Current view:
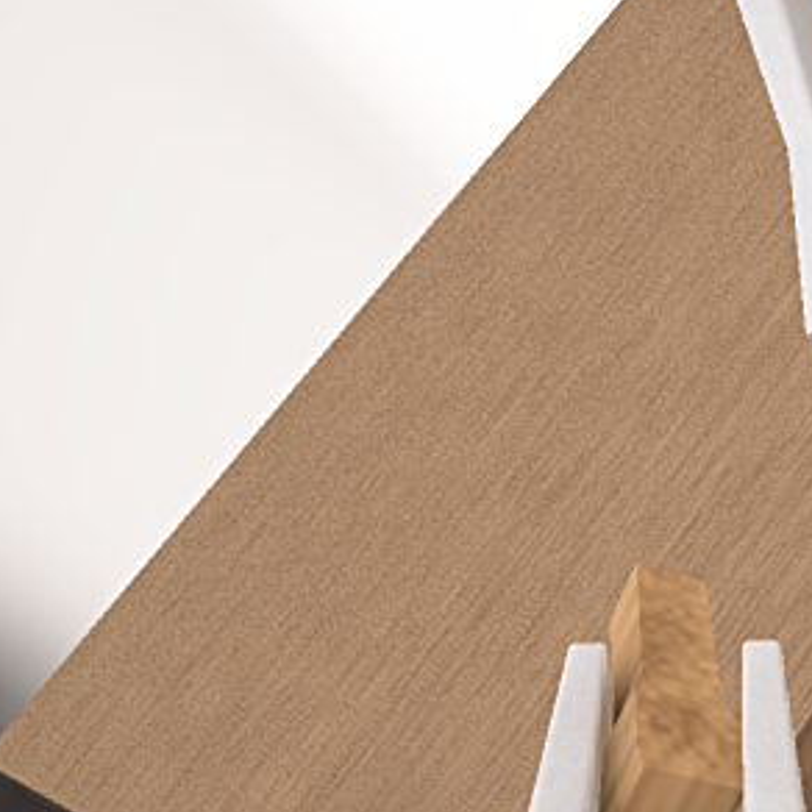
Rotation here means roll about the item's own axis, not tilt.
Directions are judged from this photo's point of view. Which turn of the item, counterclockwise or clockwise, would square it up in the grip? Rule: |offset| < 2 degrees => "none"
Counterclockwise
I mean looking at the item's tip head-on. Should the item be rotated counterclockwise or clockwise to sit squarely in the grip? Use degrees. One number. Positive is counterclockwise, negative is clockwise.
-23
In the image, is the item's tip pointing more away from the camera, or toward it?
Away
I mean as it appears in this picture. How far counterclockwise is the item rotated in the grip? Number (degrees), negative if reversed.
-23
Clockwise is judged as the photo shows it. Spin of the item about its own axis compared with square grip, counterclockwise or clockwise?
Clockwise
